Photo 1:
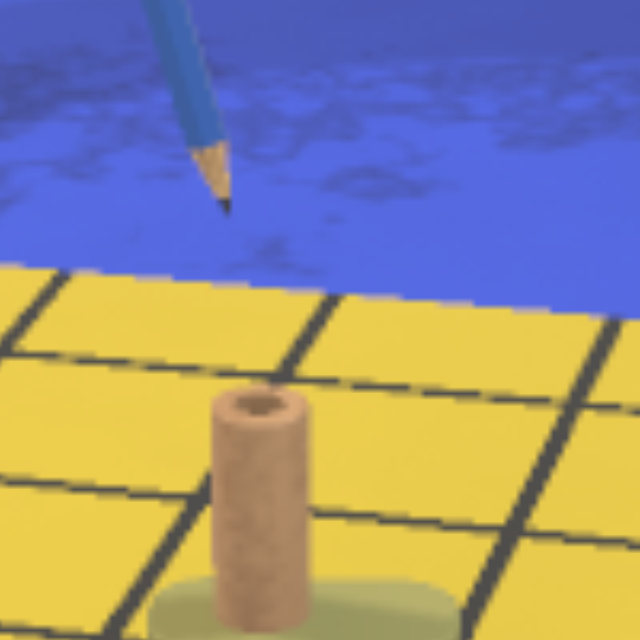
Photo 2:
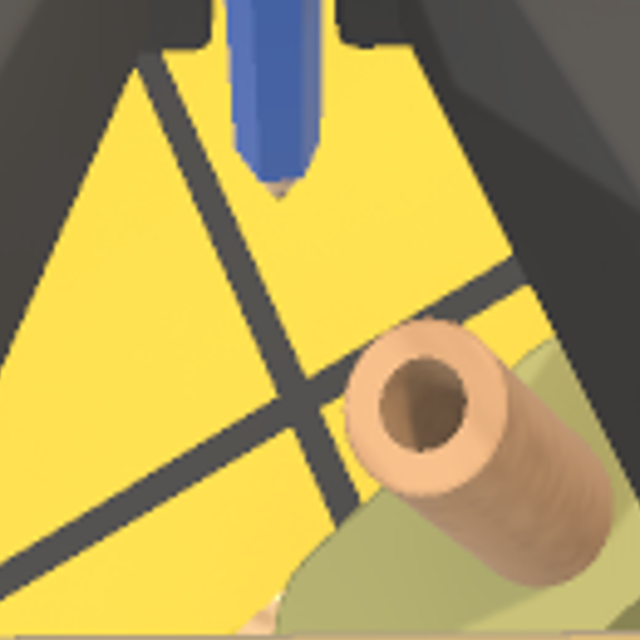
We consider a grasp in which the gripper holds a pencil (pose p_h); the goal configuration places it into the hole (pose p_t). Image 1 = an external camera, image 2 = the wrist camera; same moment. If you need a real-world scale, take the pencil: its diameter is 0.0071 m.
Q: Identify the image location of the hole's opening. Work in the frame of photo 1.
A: x=259, y=404

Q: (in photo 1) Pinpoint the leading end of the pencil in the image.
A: x=229, y=215

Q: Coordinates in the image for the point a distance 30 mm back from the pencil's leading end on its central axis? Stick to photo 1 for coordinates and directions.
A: x=173, y=29

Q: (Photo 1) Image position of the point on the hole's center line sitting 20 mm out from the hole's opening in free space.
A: x=258, y=288

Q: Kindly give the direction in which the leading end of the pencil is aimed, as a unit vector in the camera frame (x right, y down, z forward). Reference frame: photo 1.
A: [0.30, 0.94, 0.19]

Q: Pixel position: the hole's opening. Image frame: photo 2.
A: x=422, y=404

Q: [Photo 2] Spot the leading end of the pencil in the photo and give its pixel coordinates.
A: x=279, y=196

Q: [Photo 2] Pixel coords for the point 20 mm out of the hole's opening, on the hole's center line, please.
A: x=348, y=339

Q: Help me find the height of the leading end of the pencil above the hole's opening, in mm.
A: 35 mm

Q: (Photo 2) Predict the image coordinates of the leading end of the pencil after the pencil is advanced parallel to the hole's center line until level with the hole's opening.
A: x=413, y=322

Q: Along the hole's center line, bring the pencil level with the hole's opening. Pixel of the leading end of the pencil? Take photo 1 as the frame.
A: x=232, y=420

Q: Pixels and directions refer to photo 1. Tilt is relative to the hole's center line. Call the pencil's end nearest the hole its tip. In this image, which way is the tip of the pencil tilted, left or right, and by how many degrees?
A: Right, 16 degrees

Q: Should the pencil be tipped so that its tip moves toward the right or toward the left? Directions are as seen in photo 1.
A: Its tip should move toward the left.

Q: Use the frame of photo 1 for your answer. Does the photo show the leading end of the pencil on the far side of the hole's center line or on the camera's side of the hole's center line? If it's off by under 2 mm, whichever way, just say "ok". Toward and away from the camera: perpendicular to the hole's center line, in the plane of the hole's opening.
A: camera's side

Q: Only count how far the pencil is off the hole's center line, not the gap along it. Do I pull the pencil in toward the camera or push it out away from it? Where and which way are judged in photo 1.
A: Push it out away from the camera, 6 mm.

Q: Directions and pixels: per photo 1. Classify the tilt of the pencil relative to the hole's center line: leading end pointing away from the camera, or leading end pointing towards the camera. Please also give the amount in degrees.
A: towards, 14°
